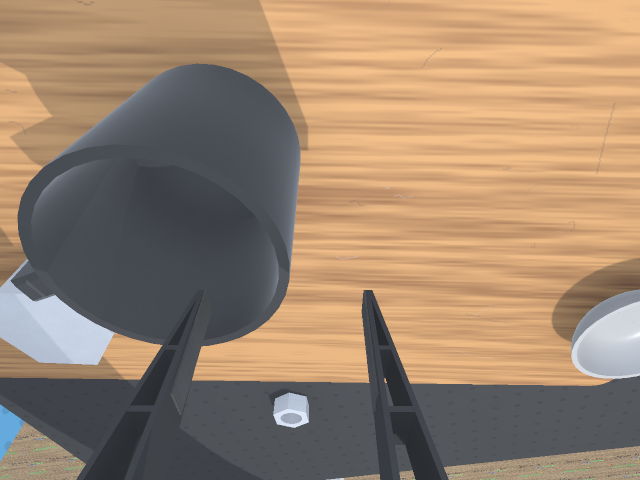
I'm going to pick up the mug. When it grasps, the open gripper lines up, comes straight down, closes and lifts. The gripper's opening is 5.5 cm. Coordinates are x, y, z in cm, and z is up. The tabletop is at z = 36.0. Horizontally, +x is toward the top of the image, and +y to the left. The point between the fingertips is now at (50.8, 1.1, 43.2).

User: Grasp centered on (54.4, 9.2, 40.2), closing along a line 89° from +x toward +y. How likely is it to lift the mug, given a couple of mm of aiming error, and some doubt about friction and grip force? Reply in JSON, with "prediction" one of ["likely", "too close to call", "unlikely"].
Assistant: {"prediction": "likely"}
